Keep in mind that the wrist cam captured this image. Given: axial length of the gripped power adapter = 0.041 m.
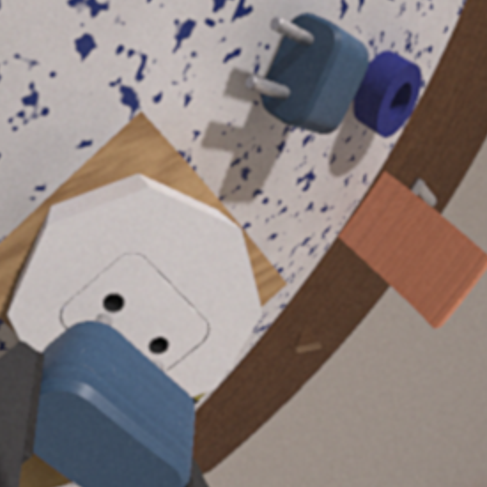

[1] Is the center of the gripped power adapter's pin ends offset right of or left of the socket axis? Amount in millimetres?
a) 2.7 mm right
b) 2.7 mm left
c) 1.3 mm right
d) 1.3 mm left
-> b
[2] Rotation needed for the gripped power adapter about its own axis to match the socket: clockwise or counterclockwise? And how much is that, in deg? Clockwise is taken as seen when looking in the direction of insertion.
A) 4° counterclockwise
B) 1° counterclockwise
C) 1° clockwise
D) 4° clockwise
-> D
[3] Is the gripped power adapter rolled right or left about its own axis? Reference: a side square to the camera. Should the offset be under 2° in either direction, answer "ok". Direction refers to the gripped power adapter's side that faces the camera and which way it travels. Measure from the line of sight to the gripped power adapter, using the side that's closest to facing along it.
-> Right
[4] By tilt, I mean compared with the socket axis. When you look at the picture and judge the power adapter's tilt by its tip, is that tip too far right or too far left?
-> The tip is too far right.
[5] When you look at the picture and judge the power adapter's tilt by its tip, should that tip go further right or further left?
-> The tip should go further left.
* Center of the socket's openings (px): (136, 325)
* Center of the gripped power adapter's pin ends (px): (130, 343)
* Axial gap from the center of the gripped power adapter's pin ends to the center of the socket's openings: 6.3 mm
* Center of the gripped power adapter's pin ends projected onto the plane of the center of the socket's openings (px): (128, 331)
